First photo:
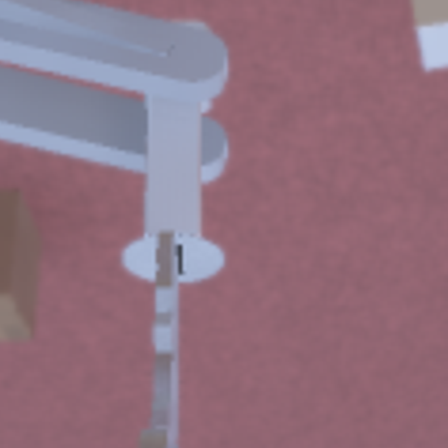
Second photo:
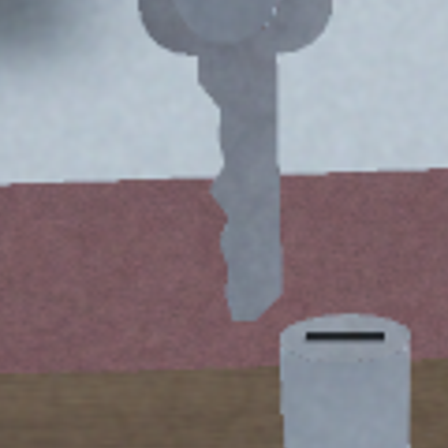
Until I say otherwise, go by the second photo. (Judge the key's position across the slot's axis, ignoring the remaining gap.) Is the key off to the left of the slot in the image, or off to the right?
It's off to the left.
